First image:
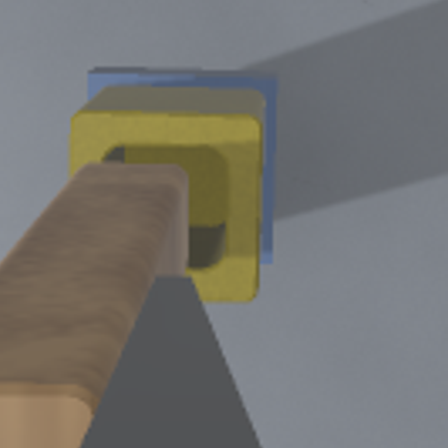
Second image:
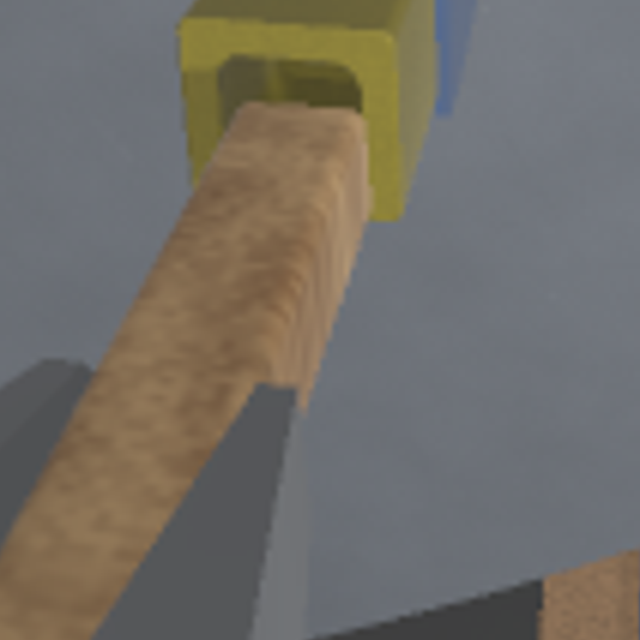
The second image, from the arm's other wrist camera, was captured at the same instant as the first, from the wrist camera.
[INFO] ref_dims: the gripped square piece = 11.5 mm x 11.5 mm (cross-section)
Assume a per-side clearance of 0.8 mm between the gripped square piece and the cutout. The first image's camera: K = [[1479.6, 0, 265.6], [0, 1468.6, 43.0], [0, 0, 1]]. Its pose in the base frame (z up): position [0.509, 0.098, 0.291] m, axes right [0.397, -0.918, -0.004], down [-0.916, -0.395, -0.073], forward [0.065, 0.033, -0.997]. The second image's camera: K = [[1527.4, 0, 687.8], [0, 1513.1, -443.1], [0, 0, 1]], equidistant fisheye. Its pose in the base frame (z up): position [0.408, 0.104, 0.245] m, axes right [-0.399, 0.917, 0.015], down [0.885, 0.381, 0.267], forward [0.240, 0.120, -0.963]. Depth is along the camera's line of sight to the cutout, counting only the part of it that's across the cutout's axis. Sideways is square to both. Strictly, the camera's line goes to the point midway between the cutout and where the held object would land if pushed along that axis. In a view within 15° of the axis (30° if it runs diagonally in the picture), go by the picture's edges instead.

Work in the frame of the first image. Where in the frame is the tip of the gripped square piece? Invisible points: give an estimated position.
[131, 218]
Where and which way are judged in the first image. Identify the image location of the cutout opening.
[164, 207]
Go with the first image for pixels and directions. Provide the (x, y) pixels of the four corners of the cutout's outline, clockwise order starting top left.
[103, 144], [228, 148], [224, 270], [101, 266]
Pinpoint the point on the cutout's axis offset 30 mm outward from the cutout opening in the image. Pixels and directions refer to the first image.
[137, 273]
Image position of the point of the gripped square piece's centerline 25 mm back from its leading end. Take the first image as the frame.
[102, 276]
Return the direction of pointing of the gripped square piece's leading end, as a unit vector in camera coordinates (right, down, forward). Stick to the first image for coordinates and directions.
[0.01, -0.08, 1.00]
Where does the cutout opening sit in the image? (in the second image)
[288, 124]
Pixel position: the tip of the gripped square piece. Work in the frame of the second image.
[304, 159]
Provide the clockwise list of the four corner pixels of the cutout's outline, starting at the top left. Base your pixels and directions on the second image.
[214, 55], [356, 66], [362, 190], [225, 178]
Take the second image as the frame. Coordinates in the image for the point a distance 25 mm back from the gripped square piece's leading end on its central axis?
[235, 320]
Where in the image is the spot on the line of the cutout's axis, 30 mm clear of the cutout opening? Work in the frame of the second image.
[202, 307]
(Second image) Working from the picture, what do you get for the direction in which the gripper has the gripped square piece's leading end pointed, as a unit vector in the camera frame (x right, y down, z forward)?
[-0.02, -0.12, 0.99]
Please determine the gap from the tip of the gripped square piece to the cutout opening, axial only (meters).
0.006
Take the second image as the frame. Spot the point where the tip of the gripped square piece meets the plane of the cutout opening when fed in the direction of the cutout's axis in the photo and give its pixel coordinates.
[319, 127]
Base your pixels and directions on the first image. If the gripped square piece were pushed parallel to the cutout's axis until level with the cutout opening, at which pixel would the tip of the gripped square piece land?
[137, 206]
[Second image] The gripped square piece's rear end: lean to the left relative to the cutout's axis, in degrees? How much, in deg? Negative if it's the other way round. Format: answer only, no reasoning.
0
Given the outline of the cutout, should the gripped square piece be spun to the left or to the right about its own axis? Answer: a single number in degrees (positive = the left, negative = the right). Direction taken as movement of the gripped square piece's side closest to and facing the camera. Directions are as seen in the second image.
-1
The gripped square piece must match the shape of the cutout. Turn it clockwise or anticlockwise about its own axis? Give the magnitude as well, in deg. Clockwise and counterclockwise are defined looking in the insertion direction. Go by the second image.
1 degree clockwise
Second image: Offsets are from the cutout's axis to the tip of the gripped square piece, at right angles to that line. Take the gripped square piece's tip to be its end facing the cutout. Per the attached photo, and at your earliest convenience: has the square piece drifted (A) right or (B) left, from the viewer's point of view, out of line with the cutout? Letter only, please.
A
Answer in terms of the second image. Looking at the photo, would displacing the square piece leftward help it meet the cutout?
Yes
